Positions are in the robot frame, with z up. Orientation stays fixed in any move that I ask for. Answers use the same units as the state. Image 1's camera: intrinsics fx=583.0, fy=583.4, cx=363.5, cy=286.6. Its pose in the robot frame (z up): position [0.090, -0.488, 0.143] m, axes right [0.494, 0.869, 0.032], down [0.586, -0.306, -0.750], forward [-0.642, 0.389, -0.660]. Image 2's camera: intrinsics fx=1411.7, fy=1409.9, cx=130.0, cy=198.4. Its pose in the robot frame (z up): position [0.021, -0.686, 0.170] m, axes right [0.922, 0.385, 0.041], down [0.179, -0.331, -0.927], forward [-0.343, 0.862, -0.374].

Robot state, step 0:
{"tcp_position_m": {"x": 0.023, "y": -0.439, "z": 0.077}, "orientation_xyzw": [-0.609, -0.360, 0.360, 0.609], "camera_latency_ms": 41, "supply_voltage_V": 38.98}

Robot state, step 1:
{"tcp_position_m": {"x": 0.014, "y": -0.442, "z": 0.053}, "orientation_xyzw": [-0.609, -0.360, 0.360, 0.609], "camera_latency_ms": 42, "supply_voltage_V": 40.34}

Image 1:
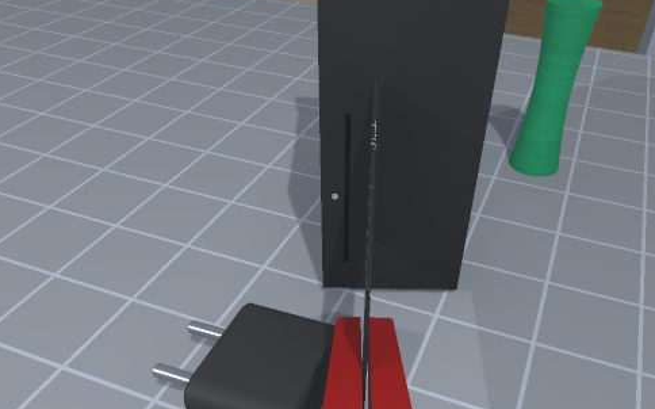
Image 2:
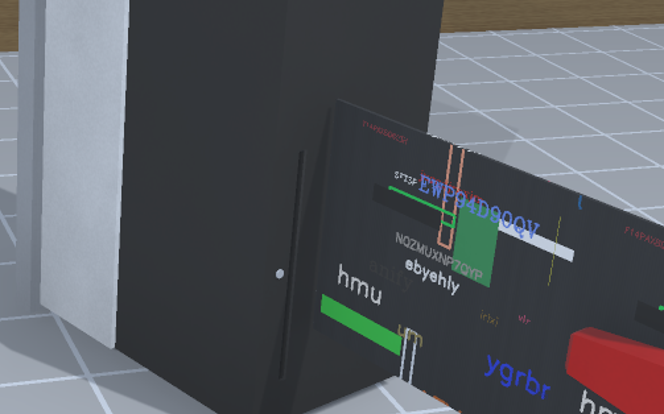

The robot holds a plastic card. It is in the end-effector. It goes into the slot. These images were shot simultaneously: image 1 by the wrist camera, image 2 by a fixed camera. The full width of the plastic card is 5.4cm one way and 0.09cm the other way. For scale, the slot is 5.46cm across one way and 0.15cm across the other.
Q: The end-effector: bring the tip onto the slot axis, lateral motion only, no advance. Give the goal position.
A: {"x": 0.010, "y": -0.448, "z": 0.042}

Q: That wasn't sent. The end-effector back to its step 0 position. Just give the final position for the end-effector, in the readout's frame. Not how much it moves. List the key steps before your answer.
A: Now at {"x": 0.014, "y": -0.442, "z": 0.053}
Move by {"x": 0.009, "y": 0.003, "z": 0.024}
x: 0.014 + 0.009 = 0.023
y: -0.442 + 0.003 = -0.439
z: 0.053 + 0.024 = 0.077
So: {"x": 0.023, "y": -0.439, "z": 0.077}
